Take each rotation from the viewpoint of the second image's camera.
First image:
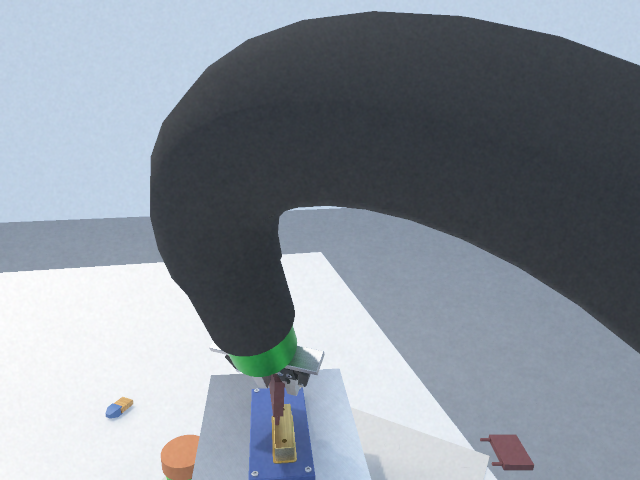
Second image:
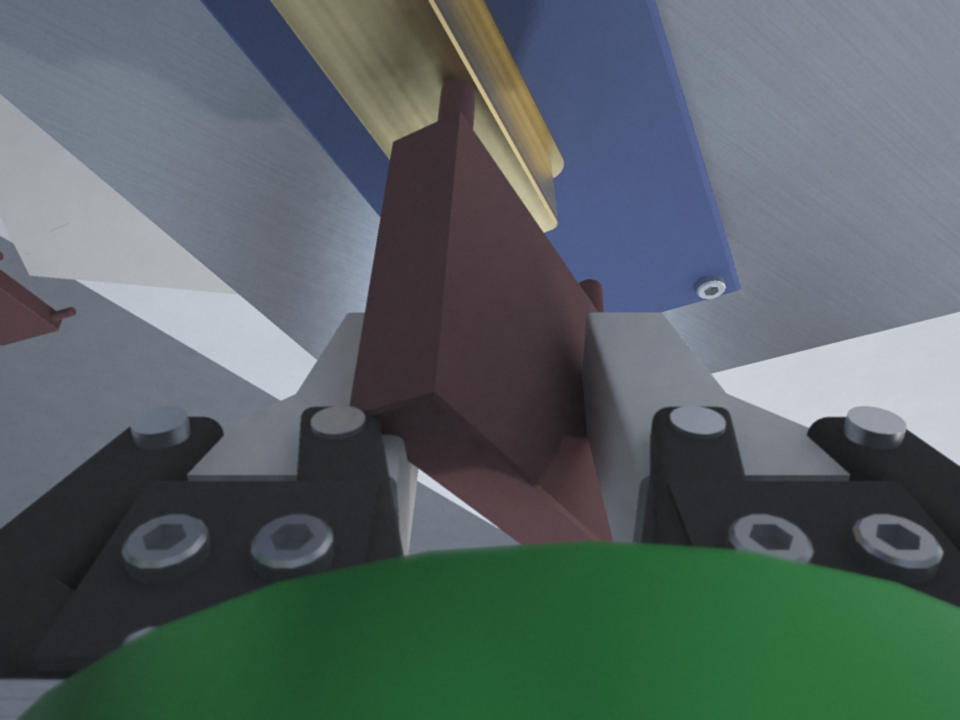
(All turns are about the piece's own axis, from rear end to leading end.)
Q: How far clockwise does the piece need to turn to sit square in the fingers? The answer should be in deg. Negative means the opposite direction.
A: 30
